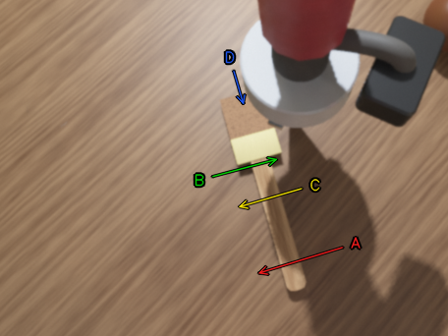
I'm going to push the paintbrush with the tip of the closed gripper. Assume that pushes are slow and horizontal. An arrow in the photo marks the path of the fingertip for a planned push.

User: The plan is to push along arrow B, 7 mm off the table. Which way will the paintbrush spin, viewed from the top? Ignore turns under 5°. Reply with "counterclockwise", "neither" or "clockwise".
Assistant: clockwise
